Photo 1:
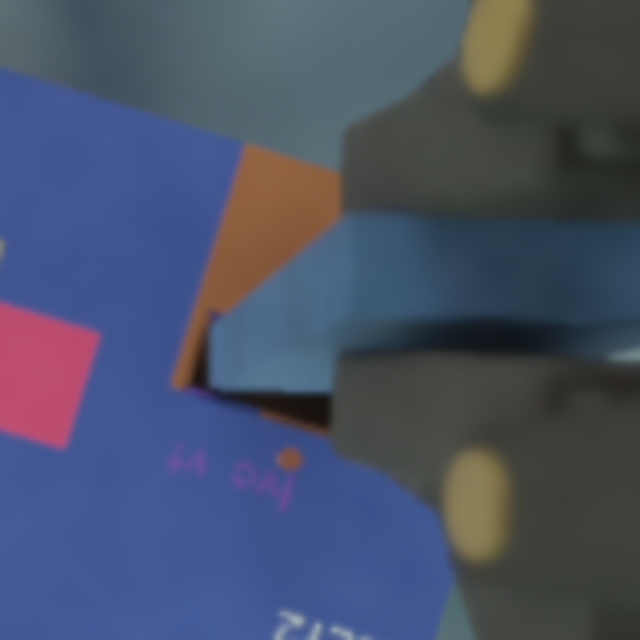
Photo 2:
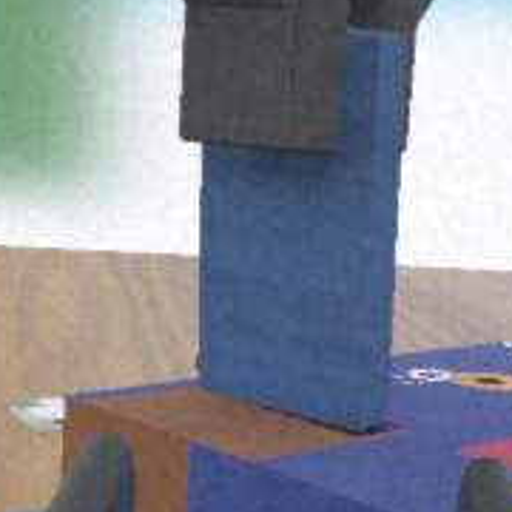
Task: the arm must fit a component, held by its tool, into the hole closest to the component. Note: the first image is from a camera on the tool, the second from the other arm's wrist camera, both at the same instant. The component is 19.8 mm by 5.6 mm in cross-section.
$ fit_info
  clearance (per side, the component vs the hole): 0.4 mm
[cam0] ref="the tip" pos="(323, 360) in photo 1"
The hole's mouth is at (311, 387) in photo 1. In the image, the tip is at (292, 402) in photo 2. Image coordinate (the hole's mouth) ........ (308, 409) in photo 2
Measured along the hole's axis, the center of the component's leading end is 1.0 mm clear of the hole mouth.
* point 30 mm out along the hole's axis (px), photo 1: (473, 415)
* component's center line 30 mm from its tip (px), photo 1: (468, 299)
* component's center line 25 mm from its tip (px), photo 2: (298, 167)
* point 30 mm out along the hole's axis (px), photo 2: (328, 124)
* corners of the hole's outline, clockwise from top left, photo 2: (222, 392), (266, 387), (400, 427), (356, 435)
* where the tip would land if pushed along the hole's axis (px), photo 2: (291, 412)
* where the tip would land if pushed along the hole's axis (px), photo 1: (319, 360)
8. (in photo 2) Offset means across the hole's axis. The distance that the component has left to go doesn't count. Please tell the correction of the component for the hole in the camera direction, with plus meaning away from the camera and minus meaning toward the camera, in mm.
+1.8 mm
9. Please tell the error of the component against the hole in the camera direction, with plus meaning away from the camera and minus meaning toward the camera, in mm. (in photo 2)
-1.8 mm
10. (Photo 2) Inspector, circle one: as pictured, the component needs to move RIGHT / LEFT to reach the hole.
Right
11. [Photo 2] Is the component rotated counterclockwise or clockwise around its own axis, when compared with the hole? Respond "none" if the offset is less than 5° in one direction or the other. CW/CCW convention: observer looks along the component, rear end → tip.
counterclockwise
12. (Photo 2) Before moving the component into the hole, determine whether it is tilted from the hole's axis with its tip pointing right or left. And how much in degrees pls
right, 2.1°
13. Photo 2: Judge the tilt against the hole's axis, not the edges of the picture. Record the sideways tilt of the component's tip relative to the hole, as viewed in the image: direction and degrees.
Right, 2.1°
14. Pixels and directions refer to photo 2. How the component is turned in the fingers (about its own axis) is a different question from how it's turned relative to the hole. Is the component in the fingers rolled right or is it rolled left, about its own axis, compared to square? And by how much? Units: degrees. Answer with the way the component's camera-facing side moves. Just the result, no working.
right, 0.2°
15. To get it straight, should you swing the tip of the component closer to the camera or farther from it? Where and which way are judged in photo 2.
closer
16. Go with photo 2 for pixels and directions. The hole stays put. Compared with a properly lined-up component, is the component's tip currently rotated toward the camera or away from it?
The tip is rotated 9.2° away from the camera.
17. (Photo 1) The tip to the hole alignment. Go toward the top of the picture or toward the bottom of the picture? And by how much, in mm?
down, 2.5 mm
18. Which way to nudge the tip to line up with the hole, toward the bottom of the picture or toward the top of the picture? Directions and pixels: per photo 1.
down
